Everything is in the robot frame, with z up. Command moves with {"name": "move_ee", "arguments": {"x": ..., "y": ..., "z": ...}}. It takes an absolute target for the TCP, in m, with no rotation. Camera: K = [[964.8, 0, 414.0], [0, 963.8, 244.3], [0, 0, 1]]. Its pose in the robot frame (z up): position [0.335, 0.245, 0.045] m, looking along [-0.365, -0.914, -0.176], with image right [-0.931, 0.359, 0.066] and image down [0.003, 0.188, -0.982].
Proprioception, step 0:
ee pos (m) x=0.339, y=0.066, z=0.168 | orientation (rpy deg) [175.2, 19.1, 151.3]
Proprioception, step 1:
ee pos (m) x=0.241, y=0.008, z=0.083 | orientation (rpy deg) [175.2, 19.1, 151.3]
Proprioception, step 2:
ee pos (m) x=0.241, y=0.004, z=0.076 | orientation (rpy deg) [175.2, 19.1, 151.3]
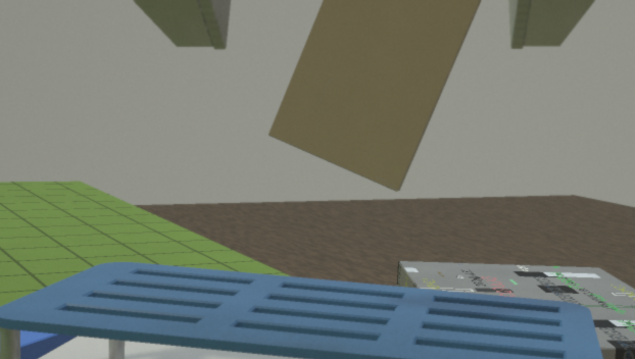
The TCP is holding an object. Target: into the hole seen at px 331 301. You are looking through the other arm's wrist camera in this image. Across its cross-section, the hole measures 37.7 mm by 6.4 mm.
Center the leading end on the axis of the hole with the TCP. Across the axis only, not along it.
{"name": "move_ee", "arguments": {"x": 0.235, "y": -0.013, "z": 0.076}}
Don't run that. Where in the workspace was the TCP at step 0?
x=0.339, y=0.066, z=0.168
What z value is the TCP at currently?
0.076 m
